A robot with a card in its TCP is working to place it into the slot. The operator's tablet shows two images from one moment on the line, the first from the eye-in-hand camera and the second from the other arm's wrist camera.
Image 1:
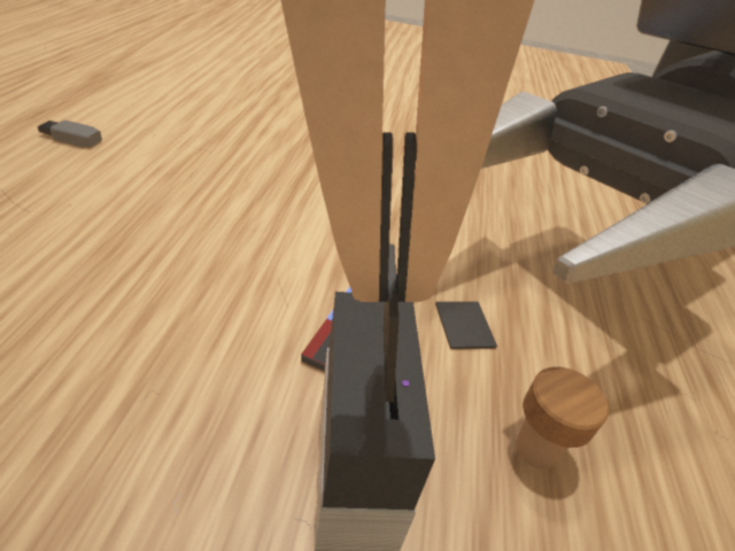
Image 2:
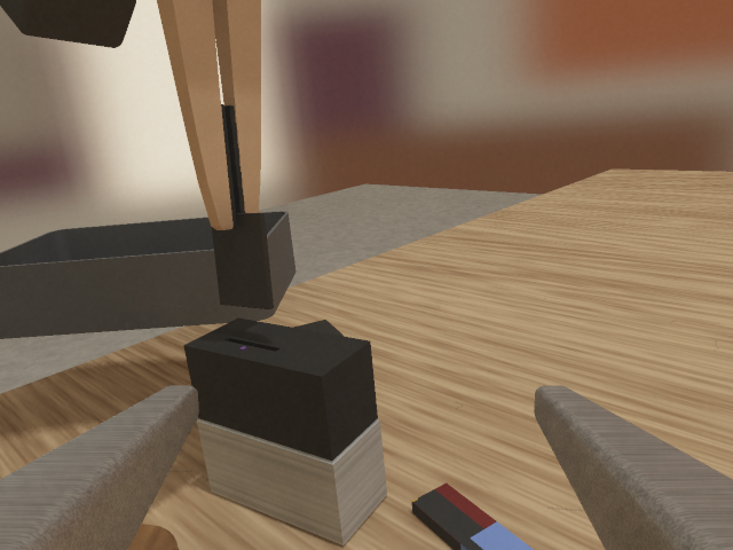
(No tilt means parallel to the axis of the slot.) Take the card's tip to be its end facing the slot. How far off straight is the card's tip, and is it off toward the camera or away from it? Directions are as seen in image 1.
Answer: 5°, away from the camera

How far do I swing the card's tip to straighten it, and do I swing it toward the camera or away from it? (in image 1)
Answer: 5°, toward the camera

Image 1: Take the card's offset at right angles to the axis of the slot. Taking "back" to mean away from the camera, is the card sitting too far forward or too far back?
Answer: too far forward

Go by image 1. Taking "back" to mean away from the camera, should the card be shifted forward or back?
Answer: back
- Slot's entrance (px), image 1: (391, 383)
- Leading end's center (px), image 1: (388, 363)
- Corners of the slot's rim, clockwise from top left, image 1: (385, 350), (393, 351), (399, 420), (390, 419)
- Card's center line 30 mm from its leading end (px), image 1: (391, 284)
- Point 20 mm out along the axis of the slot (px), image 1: (403, 336)
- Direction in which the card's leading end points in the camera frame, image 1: [0.00, 0.72, 0.69]
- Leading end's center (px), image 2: (246, 306)
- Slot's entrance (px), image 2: (251, 344)
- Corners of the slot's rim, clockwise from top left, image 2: (223, 340), (228, 337), (280, 348), (275, 351)
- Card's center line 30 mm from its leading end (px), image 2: (237, 219)
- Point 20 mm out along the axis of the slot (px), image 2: (242, 289)
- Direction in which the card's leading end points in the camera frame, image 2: [0.07, 0.98, 0.17]
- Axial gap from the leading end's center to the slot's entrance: 12.4 mm
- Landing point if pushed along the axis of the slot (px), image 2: (251, 339)
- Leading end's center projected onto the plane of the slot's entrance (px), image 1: (381, 391)
